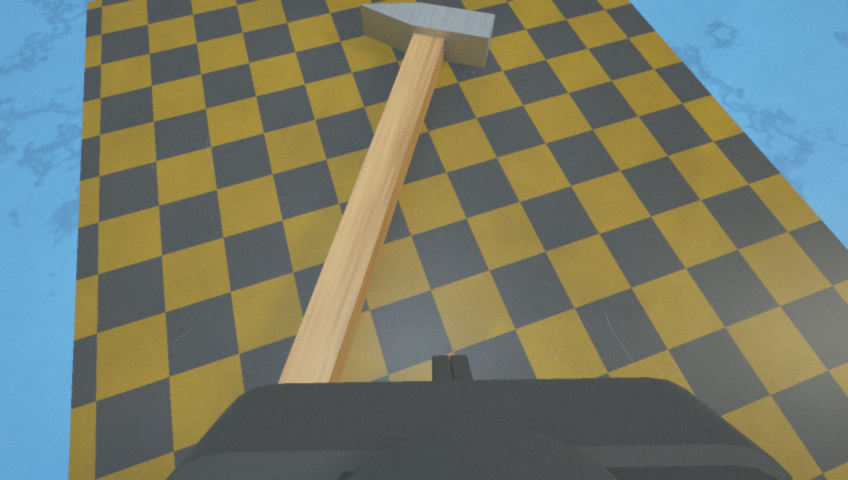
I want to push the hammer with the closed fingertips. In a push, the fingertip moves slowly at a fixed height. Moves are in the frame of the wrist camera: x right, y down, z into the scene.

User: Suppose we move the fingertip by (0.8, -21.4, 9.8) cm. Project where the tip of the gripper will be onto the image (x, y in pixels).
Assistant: (451, 8)

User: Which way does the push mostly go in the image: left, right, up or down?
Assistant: up

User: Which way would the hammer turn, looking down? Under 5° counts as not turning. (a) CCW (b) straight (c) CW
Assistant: a
